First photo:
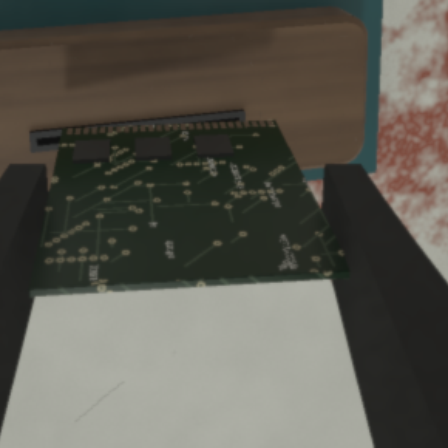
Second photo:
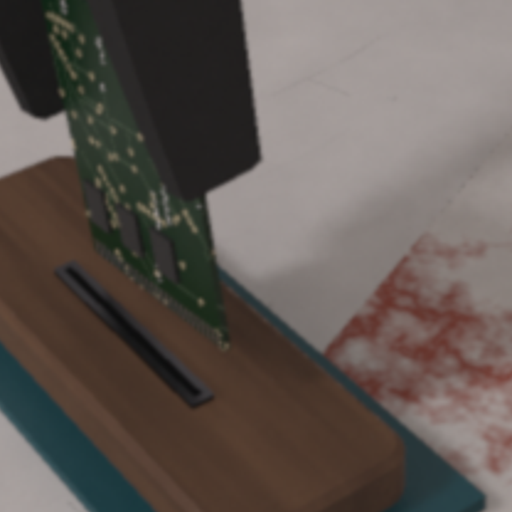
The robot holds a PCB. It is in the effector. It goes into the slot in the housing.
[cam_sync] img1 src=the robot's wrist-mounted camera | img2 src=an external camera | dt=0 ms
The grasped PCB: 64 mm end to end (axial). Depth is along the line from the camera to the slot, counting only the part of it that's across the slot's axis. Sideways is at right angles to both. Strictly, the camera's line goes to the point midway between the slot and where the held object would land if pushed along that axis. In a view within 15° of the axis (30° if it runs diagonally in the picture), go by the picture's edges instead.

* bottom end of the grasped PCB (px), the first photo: (170, 126)
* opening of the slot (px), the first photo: (140, 131)
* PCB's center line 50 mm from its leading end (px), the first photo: (186, 236)
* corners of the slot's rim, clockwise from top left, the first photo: (37, 138), (238, 117), (238, 124), (37, 146)
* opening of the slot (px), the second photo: (129, 328)
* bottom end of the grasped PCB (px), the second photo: (159, 297)
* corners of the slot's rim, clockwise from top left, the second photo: (63, 270), (71, 266), (202, 392), (193, 397)
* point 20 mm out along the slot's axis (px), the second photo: (119, 253)
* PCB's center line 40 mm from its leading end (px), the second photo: (126, 125)
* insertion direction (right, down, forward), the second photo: [0.03, 0.76, 0.64]
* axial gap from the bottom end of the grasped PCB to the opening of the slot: 9.8 mm
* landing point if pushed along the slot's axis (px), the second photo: (163, 333)
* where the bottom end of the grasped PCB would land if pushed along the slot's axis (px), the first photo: (163, 112)
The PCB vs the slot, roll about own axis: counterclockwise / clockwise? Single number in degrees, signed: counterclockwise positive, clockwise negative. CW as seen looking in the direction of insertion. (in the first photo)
-0.6
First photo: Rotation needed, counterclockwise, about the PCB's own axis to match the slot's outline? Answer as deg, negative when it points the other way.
0.6
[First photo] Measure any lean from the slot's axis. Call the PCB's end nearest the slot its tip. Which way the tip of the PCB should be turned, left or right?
It should be turned to the left.
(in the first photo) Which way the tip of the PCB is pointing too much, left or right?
It points too much to the right.
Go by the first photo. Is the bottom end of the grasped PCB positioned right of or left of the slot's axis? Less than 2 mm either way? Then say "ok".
right
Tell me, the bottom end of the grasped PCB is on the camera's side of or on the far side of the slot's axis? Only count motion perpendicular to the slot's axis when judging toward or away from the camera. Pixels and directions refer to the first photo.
camera's side
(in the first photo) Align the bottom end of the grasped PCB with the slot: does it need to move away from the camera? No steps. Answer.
yes
